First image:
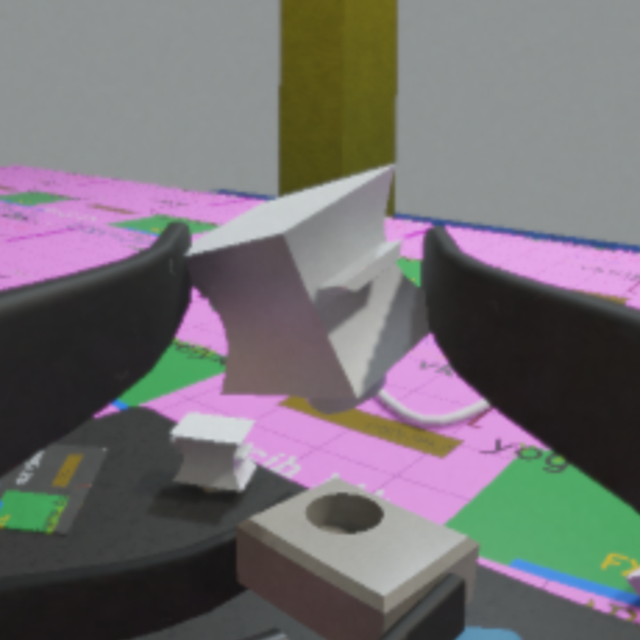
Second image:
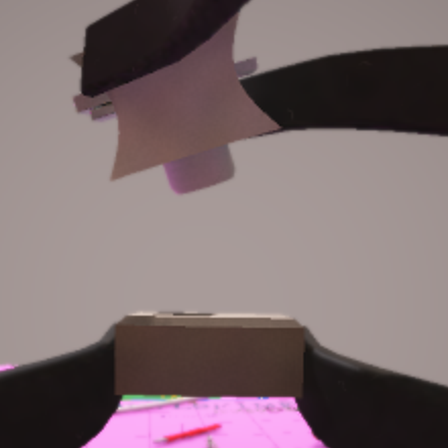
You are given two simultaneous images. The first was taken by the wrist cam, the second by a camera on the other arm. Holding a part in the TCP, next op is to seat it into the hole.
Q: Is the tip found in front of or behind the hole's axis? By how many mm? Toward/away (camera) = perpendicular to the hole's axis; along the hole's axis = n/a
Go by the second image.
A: 4 mm in front
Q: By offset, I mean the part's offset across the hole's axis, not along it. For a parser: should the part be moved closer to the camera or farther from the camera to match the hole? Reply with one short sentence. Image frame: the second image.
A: It should be moved farther from the camera.
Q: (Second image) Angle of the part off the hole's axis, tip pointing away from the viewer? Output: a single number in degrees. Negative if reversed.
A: +17
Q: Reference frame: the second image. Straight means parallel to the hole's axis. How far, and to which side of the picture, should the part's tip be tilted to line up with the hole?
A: 18° to the left
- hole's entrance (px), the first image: [344, 512]
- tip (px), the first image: [351, 393]
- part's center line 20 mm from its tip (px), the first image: [305, 293]
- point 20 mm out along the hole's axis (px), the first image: [348, 423]
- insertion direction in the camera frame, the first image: [-0.02, 0.99, 0.16]
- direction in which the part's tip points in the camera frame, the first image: [0.40, 0.91, 0.12]
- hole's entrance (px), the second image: [184, 314]
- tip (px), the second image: [205, 185]
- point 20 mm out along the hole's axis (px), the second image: [186, 226]
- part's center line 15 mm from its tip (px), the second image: [184, 121]
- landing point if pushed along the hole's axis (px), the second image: [202, 315]
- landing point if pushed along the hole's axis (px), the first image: [345, 529]
